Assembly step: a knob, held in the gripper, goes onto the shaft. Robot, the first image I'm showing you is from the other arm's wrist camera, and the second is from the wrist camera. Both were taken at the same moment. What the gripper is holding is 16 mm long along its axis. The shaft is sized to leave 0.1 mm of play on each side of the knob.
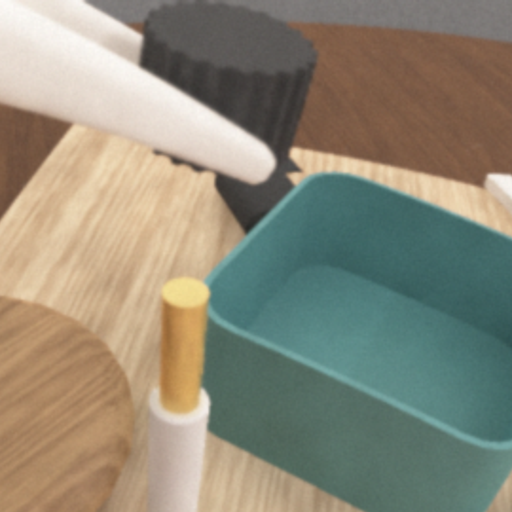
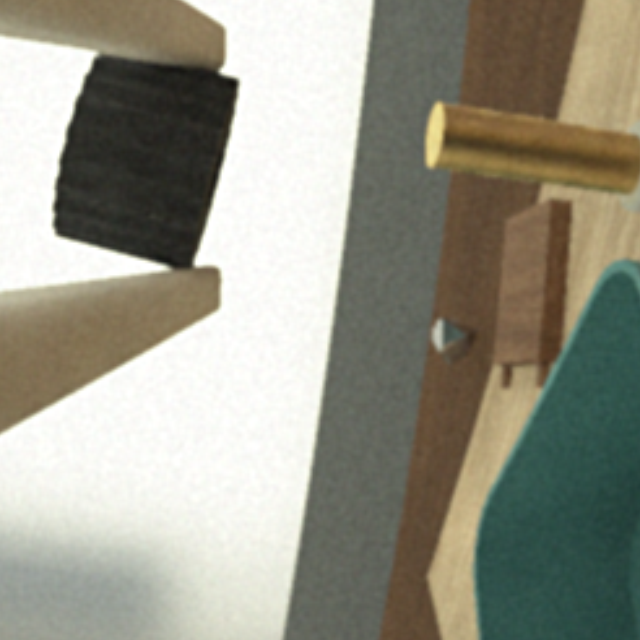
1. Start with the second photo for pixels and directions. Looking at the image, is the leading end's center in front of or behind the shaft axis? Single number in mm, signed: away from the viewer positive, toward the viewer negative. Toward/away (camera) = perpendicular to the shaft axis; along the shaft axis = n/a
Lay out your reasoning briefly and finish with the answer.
The second photo: leading end at [215, 175], shaft at [434, 134]
The first photo: leading end at [212, 131], shaft at [185, 292]
Let g be the gap along the axis, d the offset away from the second photo's camera, and s the offset downward in the second photo
s ≈ 8.3 mm
In the second photo it looks 24.6 mm out along the axis: 0.97 g + 0.23 d - 0.01 s = 24.6
In the first photo it looks 2.9 mm across the axis (right is positive): 0.99 d - 0.14 s = 2.9
Solving: g = 24.5 mm, d = 4.1 mm
Answer: 4.1
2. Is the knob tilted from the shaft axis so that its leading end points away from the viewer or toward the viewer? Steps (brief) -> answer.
If it were straight, the knob would be seen about 87° from end-on
It's seen about 94° from end-on
Its rear end leans 94 - 87 = 7° away from the viewer, so its leading end points toward the viewer
Answer: Toward
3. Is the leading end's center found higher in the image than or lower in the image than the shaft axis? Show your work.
Leading end at [215, 175], shaft at [434, 134]
Gap along the axis ≈ 24.3 mm
Pushed straight on, it lands at [417, 203]
Its miss has a component of 70.3 px toward the bottom of the picture
Scale that way ≈ 8.5 px/mm
Offset = 70.3 / 8.5 = 8.3 mm
Answer: Lower
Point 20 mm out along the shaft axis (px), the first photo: [190, 183]
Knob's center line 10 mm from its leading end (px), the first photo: [224, 73]
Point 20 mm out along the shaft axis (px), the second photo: [265, 110]
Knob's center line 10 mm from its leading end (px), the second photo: [134, 154]
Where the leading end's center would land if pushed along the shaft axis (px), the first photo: [204, 261]
